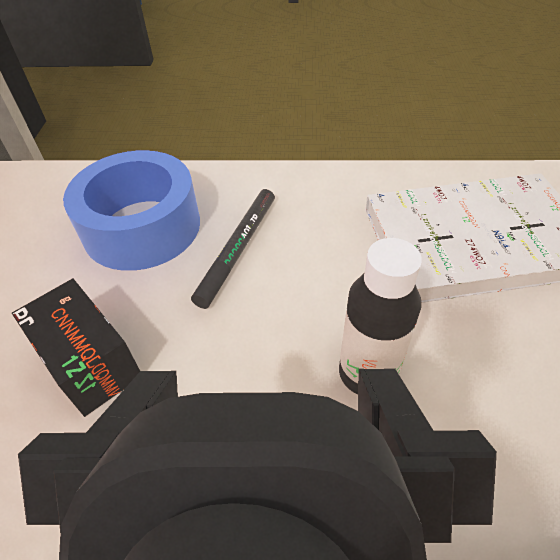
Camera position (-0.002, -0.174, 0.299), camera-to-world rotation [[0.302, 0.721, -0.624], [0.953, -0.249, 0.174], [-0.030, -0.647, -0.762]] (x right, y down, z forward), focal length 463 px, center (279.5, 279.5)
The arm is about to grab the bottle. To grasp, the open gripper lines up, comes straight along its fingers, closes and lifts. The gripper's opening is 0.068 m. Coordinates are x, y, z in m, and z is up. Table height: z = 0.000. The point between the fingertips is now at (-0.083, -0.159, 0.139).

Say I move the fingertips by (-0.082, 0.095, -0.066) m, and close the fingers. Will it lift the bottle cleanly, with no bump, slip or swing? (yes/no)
yes

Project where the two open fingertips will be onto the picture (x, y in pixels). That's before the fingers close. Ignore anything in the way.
(325, 283) and (433, 281)

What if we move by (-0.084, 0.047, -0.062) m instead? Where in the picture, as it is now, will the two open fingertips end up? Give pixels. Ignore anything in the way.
(251, 296) and (362, 294)

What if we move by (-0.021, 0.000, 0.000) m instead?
(169, 346) and (337, 345)

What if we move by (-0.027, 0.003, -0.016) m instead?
(182, 352) and (336, 350)

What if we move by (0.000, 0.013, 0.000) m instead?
(210, 381) and (389, 379)
